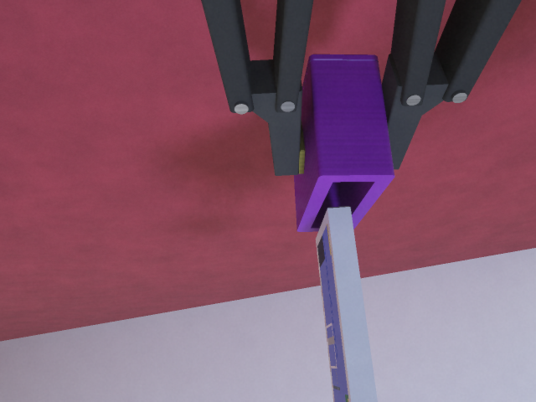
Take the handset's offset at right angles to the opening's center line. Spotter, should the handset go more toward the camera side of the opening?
Yes
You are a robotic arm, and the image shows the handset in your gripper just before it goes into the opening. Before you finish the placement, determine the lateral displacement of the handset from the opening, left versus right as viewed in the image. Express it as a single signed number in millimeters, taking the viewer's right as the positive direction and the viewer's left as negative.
-3.6 mm
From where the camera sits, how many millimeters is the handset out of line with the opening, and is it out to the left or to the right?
3.6 mm, to the left
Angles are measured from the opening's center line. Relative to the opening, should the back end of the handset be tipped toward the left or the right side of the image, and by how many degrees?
Toward the left side, 2 degrees
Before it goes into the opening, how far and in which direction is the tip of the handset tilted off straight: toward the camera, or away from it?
2° toward the camera
